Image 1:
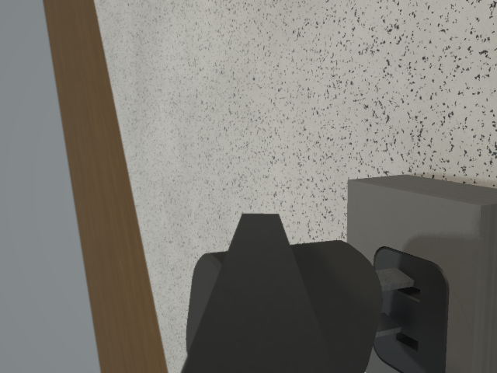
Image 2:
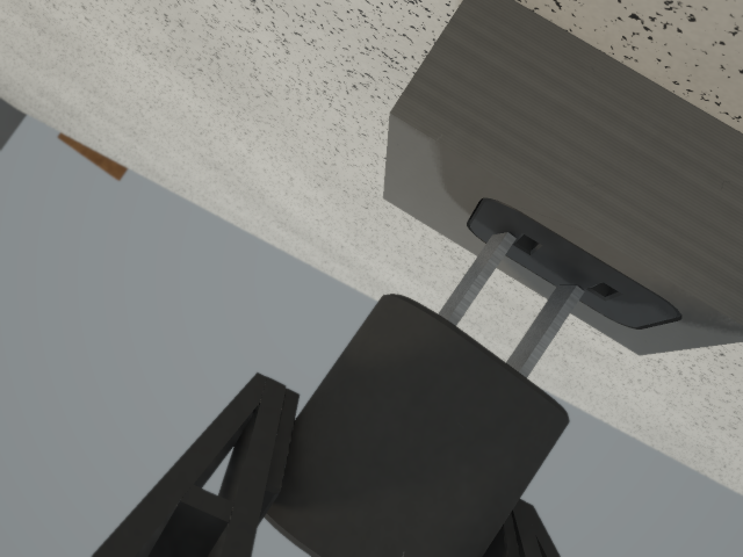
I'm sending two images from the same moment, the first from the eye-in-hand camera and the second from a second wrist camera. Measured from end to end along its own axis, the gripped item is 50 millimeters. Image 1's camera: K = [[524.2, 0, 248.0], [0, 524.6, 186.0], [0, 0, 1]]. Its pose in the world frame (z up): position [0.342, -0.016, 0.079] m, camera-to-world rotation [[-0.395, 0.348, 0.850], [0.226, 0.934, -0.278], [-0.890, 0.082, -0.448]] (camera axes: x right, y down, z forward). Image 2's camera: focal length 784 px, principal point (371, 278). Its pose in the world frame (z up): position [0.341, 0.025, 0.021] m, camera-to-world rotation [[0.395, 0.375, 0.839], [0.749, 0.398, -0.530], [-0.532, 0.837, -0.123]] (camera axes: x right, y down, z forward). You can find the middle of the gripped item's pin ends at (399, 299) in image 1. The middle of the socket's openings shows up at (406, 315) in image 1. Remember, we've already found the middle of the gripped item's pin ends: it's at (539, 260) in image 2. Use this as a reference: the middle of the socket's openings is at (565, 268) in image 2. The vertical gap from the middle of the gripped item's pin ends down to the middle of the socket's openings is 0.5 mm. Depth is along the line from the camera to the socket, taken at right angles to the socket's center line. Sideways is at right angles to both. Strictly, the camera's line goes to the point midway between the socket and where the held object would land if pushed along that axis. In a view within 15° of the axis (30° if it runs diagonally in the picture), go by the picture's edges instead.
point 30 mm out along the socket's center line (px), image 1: (300, 342)
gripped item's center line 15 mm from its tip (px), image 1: (349, 308)
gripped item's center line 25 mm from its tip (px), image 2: (442, 403)
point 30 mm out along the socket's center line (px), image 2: (455, 450)
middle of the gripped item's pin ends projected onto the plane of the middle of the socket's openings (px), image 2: (540, 257)
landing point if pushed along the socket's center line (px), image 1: (400, 299)
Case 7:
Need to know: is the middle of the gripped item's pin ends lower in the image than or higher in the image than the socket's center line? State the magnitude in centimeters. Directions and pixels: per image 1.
higher, 0.40 cm
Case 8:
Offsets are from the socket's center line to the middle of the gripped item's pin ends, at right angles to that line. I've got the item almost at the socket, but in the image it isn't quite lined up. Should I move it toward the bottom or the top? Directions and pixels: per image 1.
bottom
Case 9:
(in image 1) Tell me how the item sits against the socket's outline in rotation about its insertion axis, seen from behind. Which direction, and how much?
Clockwise, 14 degrees
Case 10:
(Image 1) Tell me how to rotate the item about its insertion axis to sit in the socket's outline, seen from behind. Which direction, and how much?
Counterclockwise, 14 degrees
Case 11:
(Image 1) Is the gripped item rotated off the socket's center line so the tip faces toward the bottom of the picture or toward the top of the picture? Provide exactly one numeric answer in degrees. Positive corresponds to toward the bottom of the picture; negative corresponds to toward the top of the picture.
+2
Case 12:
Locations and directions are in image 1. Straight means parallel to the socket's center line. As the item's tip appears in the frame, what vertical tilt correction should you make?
Tip tilted up
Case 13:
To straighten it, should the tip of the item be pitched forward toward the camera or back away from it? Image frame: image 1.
The tip should be pitched forward toward the camera.
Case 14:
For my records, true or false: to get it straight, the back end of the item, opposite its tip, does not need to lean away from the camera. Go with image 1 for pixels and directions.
False
